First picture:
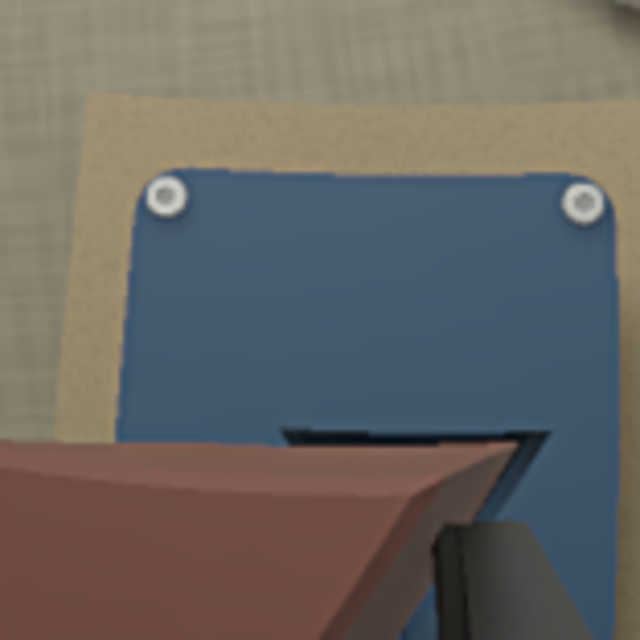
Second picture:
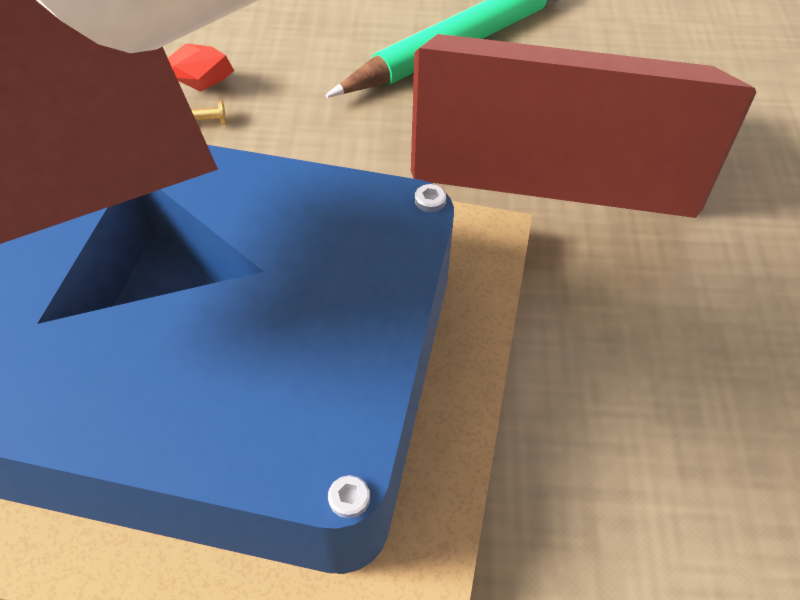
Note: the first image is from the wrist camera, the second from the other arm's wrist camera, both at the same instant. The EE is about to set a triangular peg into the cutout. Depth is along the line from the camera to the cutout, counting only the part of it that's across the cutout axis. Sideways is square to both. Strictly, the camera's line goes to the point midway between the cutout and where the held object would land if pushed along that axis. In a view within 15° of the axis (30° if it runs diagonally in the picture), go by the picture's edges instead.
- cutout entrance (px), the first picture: [413, 505]
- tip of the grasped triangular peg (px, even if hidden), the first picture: [355, 533]
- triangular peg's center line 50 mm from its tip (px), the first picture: [239, 584]
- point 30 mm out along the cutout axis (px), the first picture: [414, 537]
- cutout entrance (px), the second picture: [145, 249]
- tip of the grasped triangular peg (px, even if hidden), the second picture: [79, 162]
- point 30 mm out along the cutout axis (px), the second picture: [101, 131]
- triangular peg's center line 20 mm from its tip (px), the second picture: [15, 70]
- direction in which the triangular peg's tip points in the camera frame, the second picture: [0.08, 0.48, 0.87]
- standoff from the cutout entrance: 29.7 mm
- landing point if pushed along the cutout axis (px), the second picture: [127, 278]
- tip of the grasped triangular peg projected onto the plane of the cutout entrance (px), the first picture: [364, 501]

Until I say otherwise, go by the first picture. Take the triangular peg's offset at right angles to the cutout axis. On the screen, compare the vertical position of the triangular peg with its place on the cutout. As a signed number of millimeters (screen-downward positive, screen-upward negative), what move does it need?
+0.8 mm

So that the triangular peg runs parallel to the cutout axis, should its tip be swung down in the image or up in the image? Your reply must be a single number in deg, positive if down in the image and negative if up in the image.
-4

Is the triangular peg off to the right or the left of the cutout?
It's off to the left.

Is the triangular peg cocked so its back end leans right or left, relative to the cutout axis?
left

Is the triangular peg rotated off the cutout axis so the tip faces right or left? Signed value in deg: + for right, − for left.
9

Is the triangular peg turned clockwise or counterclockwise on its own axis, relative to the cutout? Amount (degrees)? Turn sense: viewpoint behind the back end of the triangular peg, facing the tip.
counterclockwise, 3°

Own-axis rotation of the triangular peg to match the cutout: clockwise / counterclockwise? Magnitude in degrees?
clockwise, 3°
